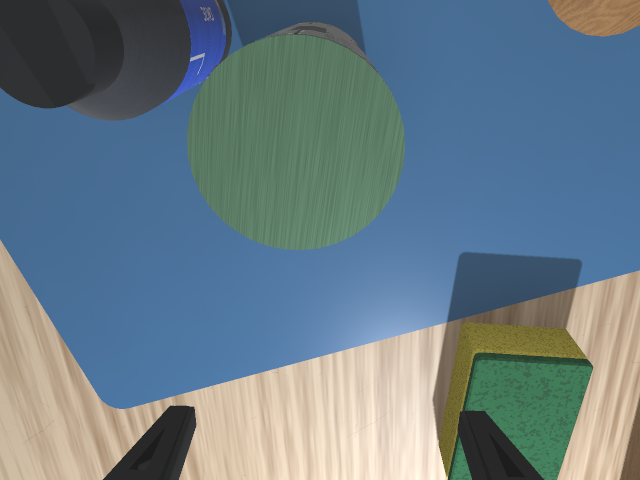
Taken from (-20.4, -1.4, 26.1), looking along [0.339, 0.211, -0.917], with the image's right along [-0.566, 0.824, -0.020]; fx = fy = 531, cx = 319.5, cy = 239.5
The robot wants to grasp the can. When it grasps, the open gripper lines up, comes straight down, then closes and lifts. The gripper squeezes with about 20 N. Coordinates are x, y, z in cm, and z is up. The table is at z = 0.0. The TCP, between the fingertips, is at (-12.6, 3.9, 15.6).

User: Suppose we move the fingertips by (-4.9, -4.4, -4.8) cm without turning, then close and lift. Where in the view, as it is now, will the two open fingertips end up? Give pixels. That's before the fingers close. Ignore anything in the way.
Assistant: (185, 118) and (415, 120)

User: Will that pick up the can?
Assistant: Yes

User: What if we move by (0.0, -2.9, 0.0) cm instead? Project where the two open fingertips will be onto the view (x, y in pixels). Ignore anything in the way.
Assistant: (89, 359) and (363, 364)

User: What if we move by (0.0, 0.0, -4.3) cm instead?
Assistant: (226, 323) and (429, 326)

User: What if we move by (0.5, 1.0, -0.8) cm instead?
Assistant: (227, 422) and (469, 427)

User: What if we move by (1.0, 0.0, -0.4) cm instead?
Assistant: (179, 430) and (428, 434)

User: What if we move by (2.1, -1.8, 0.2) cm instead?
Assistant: (90, 442) and (349, 447)

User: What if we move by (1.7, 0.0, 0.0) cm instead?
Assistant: (163, 457) and (415, 462)
